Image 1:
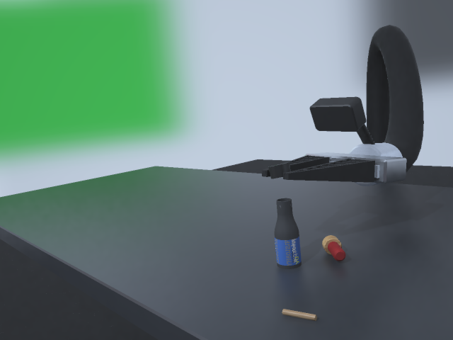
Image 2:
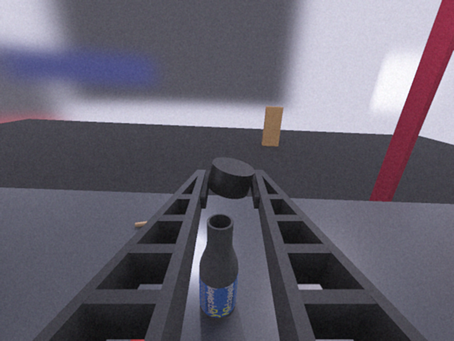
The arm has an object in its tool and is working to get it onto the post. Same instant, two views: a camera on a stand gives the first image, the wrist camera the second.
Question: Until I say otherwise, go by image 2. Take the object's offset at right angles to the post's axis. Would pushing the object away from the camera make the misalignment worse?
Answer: No
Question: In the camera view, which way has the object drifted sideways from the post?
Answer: To the right
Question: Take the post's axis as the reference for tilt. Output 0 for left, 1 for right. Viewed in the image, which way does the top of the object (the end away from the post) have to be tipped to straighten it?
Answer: 0
